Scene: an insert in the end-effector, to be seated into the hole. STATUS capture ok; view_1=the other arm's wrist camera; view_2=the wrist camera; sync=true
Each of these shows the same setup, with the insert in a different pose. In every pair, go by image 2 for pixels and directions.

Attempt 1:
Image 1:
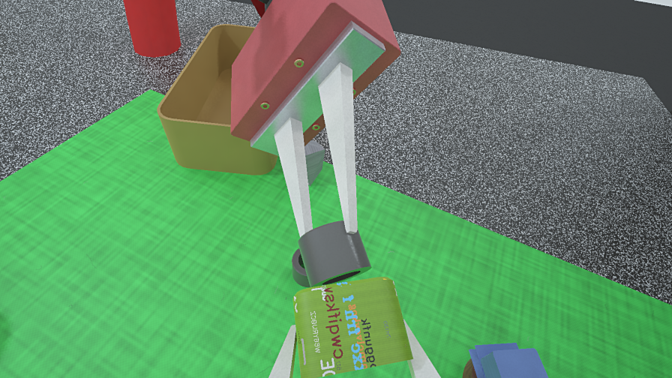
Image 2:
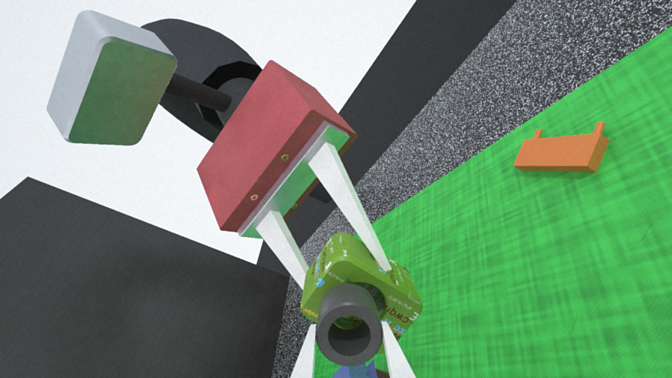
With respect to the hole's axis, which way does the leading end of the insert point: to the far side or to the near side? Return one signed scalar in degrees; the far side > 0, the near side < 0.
10.7
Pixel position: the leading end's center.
[347, 311]
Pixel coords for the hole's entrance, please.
[357, 308]
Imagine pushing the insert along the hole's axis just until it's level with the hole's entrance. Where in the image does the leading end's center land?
[347, 303]
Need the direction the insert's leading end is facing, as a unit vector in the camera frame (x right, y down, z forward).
[0.00, -0.09, 1.00]

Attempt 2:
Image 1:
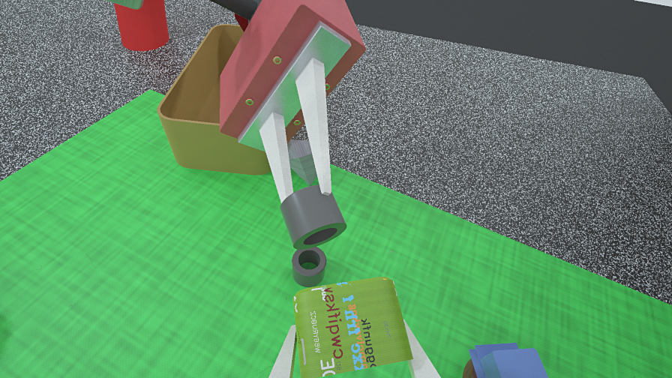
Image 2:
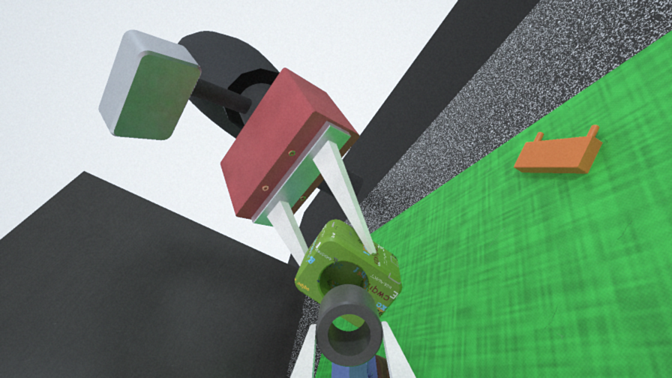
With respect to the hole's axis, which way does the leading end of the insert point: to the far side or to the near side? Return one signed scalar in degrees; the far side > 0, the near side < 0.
12.6
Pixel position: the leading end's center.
[348, 313]
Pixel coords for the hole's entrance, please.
[343, 285]
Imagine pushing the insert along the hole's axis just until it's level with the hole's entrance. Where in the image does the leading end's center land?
[351, 280]
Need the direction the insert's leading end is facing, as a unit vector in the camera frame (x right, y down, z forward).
[0.02, -0.05, 1.00]
